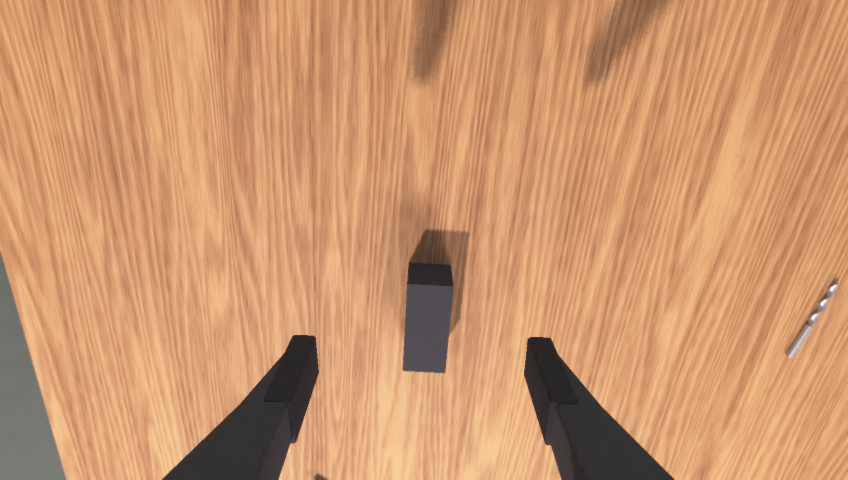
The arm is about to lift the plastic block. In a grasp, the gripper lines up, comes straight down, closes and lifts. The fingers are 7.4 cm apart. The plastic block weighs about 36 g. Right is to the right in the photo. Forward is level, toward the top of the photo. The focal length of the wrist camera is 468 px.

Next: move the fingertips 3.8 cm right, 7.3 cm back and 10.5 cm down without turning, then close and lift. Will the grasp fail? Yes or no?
Yes
